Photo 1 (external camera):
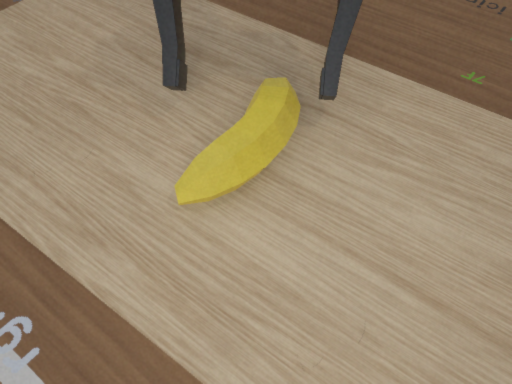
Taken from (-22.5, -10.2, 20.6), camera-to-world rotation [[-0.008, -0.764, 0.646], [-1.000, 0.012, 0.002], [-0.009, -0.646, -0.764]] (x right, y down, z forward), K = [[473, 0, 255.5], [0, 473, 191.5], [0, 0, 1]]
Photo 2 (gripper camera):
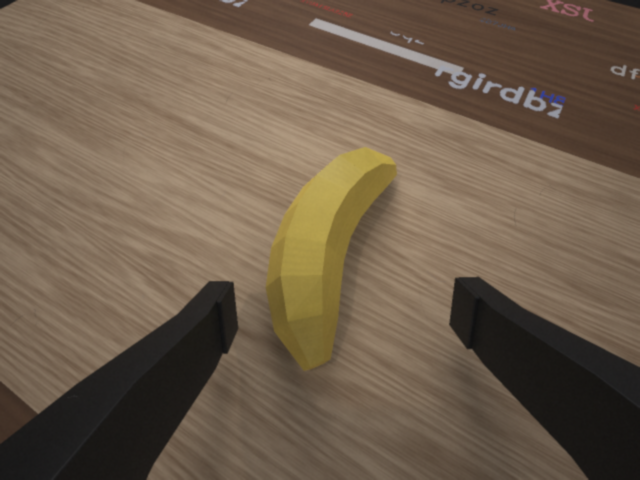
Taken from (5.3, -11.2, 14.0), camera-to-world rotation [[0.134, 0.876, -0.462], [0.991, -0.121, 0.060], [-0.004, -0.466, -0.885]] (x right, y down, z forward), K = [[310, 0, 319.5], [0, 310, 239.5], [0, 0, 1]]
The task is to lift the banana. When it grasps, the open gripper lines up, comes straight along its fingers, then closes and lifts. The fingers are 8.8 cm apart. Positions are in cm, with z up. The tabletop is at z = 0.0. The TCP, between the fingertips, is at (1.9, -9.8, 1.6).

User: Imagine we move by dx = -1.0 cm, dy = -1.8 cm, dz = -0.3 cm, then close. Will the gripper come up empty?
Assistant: No.
